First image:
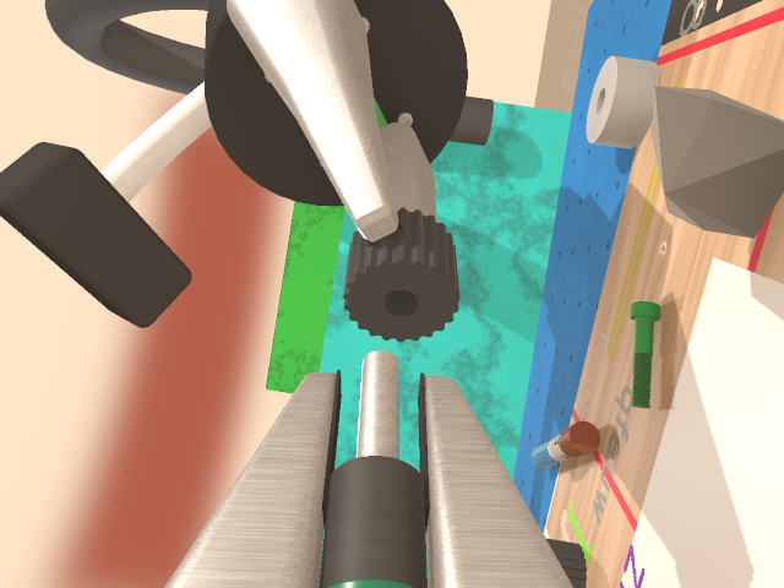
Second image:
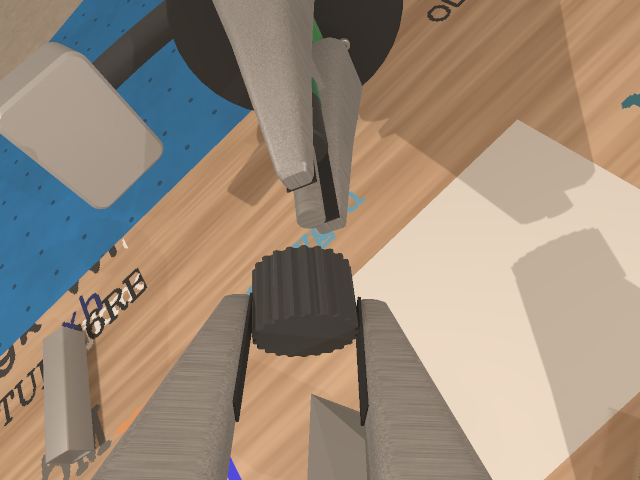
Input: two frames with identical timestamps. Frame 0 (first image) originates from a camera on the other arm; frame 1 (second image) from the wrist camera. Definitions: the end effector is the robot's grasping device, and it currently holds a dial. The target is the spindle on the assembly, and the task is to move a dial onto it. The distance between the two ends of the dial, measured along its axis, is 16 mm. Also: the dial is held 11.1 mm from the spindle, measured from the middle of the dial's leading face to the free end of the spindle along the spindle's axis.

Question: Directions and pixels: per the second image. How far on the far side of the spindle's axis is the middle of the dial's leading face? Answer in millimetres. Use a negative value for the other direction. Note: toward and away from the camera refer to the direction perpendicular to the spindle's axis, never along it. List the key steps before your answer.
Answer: The second image: leading end at (301, 272), spindle at (311, 219)
The first image: leading end at (401, 303), spindle at (380, 363)
Let g be the gap along the axis, d the offset away from the second image's camera, and s the offset to the right in the second image
s ≈ -3.7 mm
In the second image it looks 11.9 mm out along the axis: 0.79 g + 0.62 d + 0.01 s = 11.9
In the first image it looks 3.6 mm across the axis (right is positive): 0.94 d + 0.34 s = 3.6
Solving: g = 11.1 mm, d = 5.2 mm
=> 5.2

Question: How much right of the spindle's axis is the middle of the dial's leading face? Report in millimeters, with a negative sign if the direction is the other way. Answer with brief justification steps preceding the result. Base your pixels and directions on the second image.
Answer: Leading end at (301, 272), spindle at (311, 219)
Gap along the axis ≈ 11.1 mm
Pushed straight on, it lands at (297, 234)
Its miss has a component of 15.3 px left
Scale that way ≈ 4.1 px/mm
Offset = 15.3 / 4.1 = 3.7 mm
=> -3.7

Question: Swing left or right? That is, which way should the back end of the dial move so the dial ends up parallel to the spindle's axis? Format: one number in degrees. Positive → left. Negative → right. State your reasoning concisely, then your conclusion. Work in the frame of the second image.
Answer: Leading end at (301, 272)
10 mm back along its center line: (304, 311)
If it were straight, that would be at (305, 310)
The difference has a component of 1.5 px left
At about 4.52 px/mm, that's 1.5 / 4.52 = 0.3 mm
Its back end leans asin(0.3 / 10) = 2° that way, so its leading end points right
=> -2

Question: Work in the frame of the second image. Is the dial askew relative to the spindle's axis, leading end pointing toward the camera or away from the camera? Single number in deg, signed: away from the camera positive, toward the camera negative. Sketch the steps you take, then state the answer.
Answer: Leading end at (301, 272)
10 mm back along its center line: (304, 311)
If it were straight, that would be at (305, 310)
The difference has a component of 0.6 px away from the camera
At about 2.1 px/mm, that's 0.6 / 2.1 = 0.3 mm
Its back end leans asin(0.3 / 10) = 2° that way, so its leading end points toward the camera
=> -2
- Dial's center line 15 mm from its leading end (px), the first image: (402, 254)
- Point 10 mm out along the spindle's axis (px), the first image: (382, 325)
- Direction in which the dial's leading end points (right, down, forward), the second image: [-0.08, -0.81, 0.58]
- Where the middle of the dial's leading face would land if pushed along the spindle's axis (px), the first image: (401, 344)
